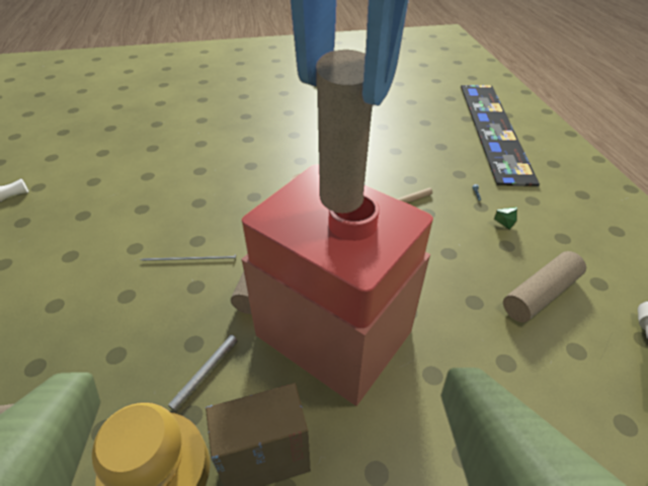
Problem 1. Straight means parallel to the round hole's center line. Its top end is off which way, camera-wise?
Toward the camera.
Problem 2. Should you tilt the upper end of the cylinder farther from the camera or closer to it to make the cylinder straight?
farther
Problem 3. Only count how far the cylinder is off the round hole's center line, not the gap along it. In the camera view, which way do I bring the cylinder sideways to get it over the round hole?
To the right
